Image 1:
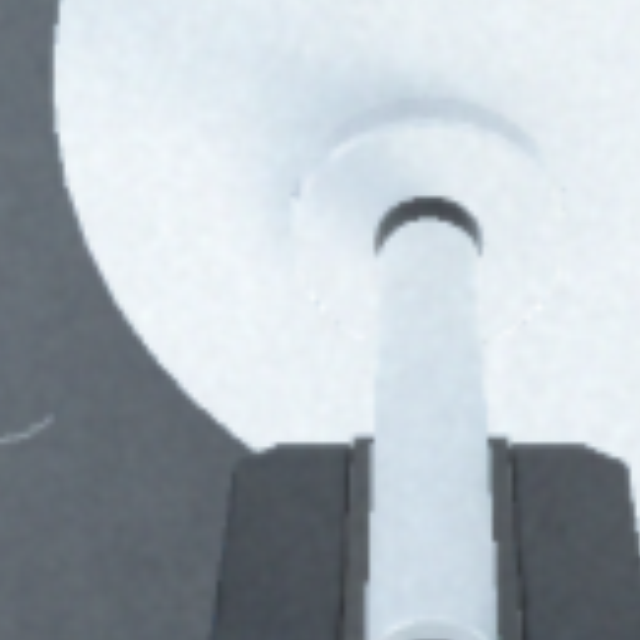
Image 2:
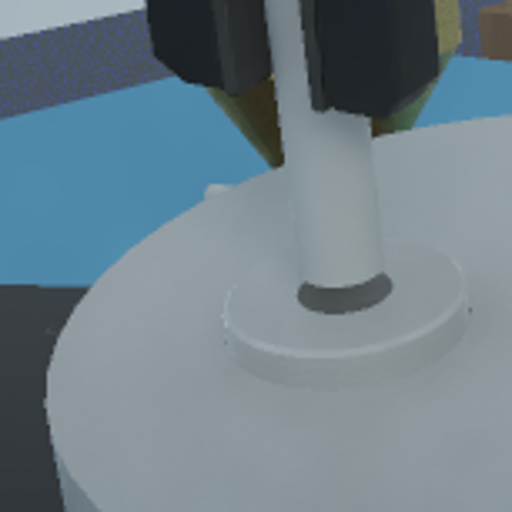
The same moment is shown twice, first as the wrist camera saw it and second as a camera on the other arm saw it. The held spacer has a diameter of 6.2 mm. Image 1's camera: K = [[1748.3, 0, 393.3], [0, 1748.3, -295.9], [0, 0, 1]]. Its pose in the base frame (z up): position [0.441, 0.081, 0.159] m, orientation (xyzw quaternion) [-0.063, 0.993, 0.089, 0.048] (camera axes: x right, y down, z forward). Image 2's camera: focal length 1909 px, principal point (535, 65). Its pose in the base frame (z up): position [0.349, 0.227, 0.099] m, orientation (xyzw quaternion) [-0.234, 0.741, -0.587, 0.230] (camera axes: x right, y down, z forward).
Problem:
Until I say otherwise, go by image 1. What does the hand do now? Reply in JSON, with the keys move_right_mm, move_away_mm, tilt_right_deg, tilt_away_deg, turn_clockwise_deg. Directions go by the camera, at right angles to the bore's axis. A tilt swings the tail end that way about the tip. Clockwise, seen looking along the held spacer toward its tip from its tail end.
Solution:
{"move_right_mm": 0.0, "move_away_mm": 0.0, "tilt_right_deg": 0, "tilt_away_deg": 0, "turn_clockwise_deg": 0}
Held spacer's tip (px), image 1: (429, 262)
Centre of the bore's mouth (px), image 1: (428, 243)
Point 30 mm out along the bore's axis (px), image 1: (432, 633)
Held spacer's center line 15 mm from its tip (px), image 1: (430, 434)
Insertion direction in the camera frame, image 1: [0.01, -0.32, 0.95]
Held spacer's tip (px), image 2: (342, 266)
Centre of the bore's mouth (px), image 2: (344, 290)
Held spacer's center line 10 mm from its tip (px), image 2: (327, 139)
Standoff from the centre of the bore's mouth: 0.0019 m
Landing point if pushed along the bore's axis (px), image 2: (344, 290)
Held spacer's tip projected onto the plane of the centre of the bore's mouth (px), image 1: (428, 243)
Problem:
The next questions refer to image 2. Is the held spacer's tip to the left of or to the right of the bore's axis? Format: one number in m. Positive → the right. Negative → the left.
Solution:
0.0000
